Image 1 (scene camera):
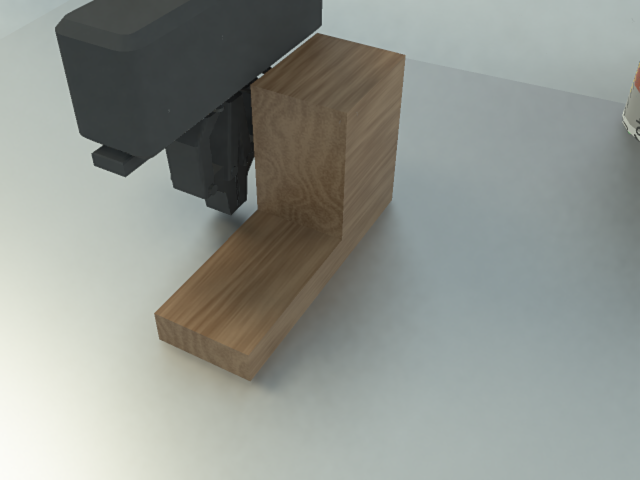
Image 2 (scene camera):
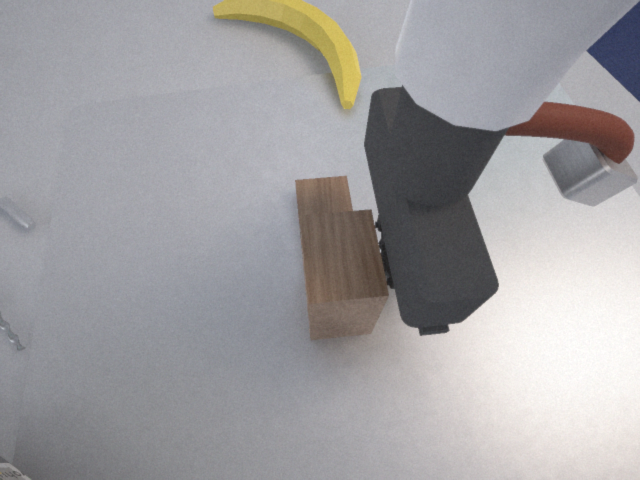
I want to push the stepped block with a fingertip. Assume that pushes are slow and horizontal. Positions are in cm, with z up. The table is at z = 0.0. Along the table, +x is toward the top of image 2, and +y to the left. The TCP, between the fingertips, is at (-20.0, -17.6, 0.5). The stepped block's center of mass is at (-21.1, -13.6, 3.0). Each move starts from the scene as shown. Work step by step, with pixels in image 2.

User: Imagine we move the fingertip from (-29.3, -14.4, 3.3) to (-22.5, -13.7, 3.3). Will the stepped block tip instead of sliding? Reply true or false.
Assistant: Center of mass: (335, 265)
Path: (353, 405) to (337, 285)
The push is 3.3 cm up, and the edge of the base is 4.8 cm past the center of mass.
Tipping takes table friction over about 1.5, and most tables have less.
Answer: false

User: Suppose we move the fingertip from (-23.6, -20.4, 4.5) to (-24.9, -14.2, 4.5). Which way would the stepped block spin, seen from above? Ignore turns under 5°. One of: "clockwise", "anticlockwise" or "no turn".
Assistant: Center of mass: (335, 265)
Path: (456, 296) to (348, 318)
Looking along the push, its line passes 3.9 cm left of the center of mass.
Pushing on the left turns it clockwise.
Answer: clockwise

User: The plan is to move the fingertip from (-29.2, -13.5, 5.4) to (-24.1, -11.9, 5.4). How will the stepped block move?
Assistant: Center of mass: (335, 265)
Path: (337, 398) to (306, 299)
Looking along the push, its line passes 2.6 cm left of the center of mass.
Pushing on the left turns it clockwise.
Answer: It slides, and turns clockwise by about 15° (seen from above).
